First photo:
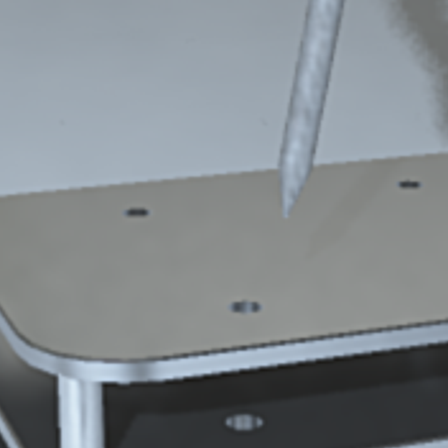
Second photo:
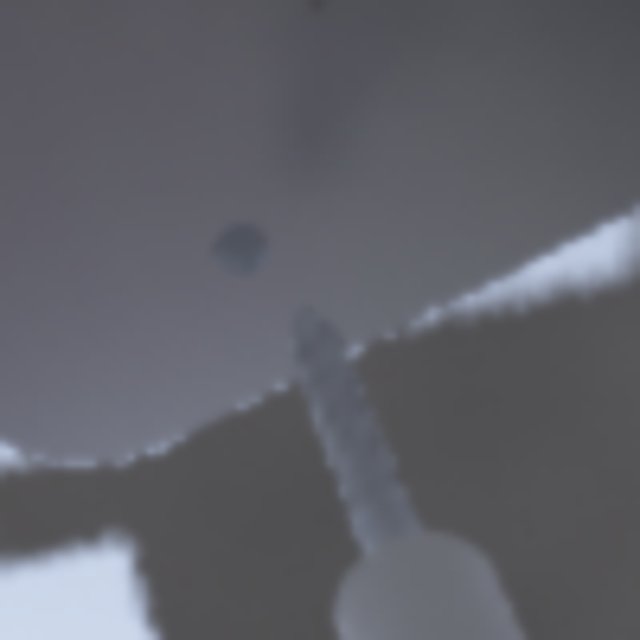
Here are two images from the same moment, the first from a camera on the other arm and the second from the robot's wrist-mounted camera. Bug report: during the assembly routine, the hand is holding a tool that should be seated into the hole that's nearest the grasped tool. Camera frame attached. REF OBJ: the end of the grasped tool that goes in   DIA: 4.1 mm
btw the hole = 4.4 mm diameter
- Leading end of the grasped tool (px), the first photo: (285,216)
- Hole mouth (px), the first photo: (245,307)
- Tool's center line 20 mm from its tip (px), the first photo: (317,50)
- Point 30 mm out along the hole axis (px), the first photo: (247,61)
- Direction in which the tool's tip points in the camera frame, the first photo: [-0.15, 0.91, 0.39]
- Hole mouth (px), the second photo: (242,249)
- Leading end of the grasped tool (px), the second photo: (302,308)
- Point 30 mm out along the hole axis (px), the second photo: (236,435)
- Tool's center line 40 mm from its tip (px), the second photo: (410,586)
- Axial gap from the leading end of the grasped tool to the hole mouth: 12 mm
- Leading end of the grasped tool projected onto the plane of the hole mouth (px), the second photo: (301,243)
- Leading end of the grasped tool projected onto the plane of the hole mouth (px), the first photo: (283,307)
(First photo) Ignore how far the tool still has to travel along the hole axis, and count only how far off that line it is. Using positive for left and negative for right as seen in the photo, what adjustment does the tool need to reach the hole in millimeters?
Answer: +5 mm
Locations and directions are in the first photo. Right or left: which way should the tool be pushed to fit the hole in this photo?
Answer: It should be pushed to the left.
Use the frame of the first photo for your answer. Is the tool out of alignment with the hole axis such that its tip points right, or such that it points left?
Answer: Left
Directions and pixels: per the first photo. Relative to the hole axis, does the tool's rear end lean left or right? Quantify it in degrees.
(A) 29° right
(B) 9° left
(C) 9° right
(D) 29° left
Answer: C
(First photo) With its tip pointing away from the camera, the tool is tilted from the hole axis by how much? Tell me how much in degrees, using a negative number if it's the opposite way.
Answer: 1
